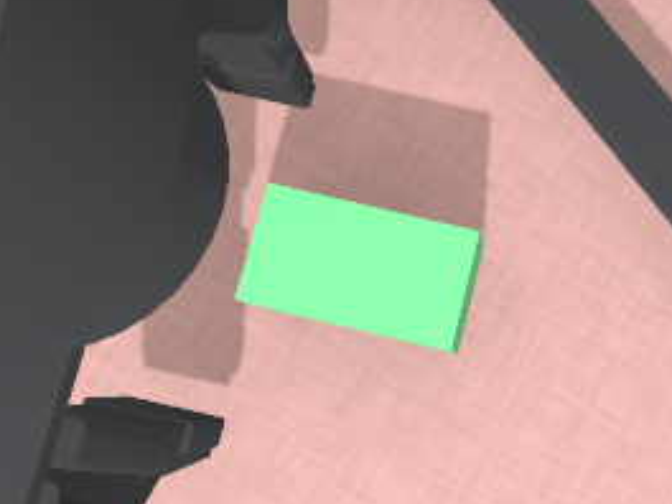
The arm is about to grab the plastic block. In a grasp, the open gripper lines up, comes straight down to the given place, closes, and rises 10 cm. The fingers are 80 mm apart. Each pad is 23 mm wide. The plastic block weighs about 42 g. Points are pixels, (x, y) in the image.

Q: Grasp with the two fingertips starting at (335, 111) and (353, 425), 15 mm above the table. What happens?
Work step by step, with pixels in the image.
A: Way in: clear.
The fingers overlap it by 15 mm from their tips.
Width at the pads: 37 mm
Once gripped, the pads press on it head-on.
Weight: about 42 g
Center of mass: (366, 271), 6 mm horizontally from the middle of where it's gripped
The pads can hold that.
Answer: It's held firmly, and lifts cleanly.
